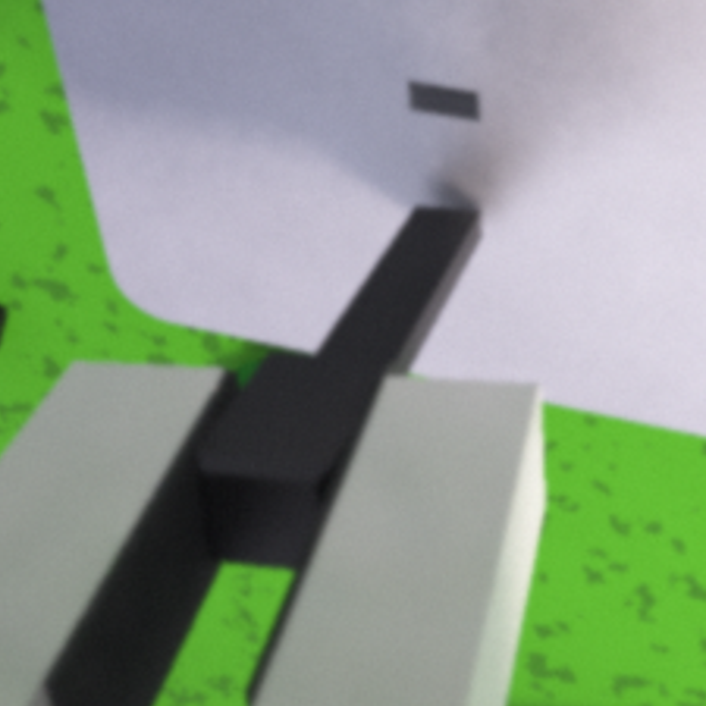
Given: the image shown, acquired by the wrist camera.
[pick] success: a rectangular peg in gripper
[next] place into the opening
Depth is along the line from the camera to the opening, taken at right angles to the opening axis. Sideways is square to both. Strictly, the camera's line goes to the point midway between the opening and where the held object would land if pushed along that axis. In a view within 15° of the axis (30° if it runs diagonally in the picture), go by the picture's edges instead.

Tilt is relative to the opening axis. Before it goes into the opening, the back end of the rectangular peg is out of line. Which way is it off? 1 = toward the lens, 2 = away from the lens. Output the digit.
1
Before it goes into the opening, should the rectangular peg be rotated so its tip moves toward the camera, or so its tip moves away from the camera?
It should be rotated so its tip moves toward the camera.
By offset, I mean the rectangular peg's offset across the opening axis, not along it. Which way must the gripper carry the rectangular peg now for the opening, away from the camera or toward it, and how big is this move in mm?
Toward the camera, 13 mm.
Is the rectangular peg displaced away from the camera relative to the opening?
Yes
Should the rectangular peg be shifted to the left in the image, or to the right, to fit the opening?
It should be shifted to the left.
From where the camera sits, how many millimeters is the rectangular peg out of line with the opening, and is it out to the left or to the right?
8 mm, to the right
